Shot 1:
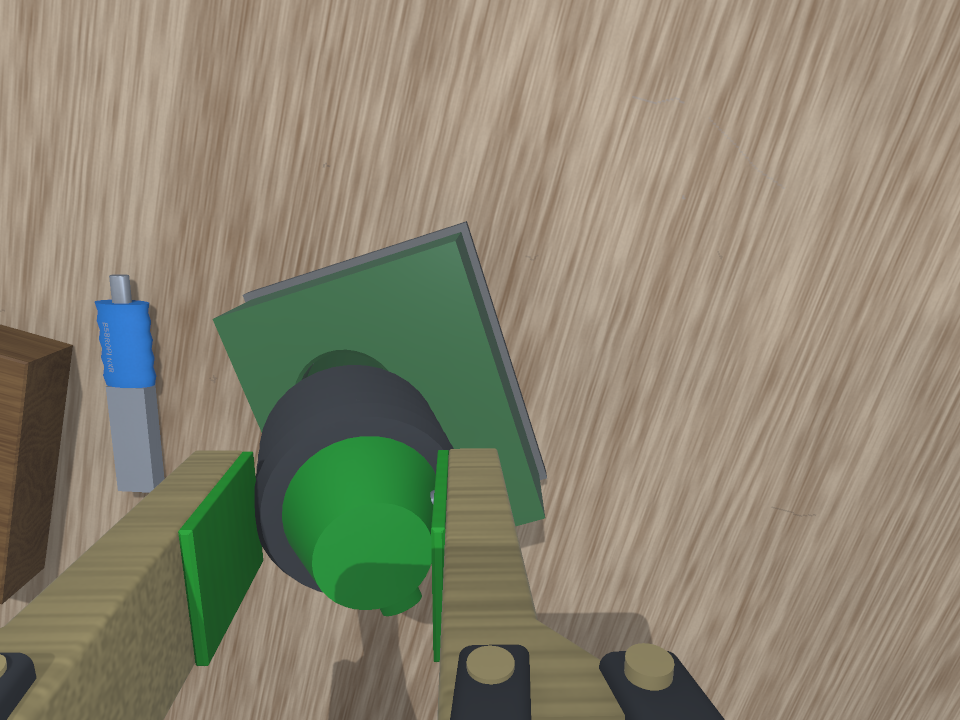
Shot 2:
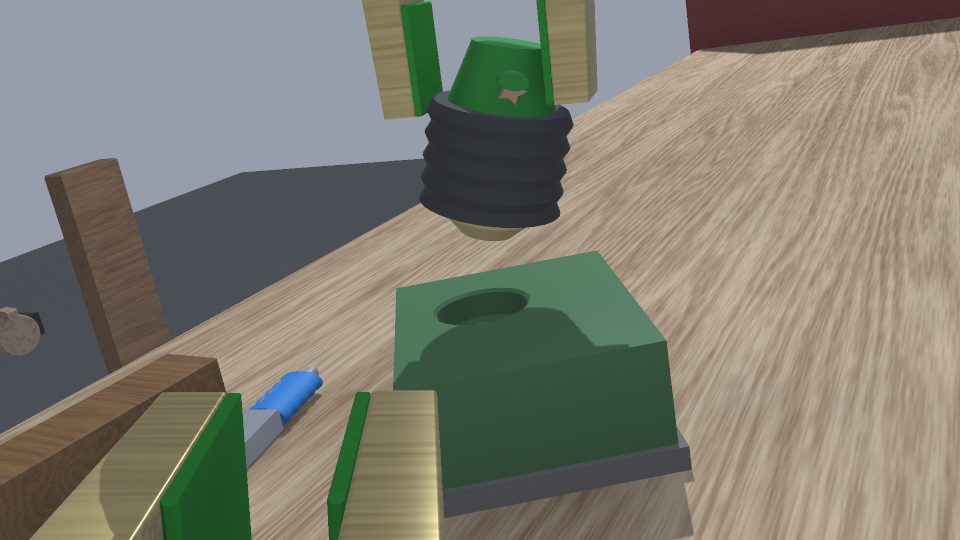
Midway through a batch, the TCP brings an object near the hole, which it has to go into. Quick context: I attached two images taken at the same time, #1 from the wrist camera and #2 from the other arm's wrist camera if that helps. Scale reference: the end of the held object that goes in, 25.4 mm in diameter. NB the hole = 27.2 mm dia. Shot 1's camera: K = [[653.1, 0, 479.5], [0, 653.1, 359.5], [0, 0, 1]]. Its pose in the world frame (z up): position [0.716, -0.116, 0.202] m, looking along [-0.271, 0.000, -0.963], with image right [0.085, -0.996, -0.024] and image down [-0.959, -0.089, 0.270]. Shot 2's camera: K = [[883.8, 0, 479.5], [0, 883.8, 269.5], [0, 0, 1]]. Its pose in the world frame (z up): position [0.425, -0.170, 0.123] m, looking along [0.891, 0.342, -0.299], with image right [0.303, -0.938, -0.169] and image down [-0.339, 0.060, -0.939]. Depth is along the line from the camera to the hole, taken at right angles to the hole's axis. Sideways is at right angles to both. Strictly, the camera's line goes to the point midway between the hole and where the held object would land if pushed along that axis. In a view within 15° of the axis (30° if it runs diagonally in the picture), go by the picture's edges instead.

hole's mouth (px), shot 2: (481, 305)
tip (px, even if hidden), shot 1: (349, 435)
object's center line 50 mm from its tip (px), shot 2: (507, 54)
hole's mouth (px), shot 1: (346, 401)
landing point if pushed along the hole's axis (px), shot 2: (499, 304)
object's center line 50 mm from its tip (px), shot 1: (372, 548)
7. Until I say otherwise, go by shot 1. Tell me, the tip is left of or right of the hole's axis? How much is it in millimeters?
right, 5.1 mm
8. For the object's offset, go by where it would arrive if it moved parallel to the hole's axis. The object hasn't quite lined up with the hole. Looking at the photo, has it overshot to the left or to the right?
It has overshot to the right.
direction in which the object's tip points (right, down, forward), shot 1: [-0.26, -0.27, 0.93]
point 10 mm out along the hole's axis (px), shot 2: (475, 273)
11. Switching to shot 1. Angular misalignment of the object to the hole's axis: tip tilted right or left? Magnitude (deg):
left, 14°
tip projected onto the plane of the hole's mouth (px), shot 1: (367, 404)
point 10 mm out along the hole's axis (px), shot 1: (338, 414)
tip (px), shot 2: (486, 231)
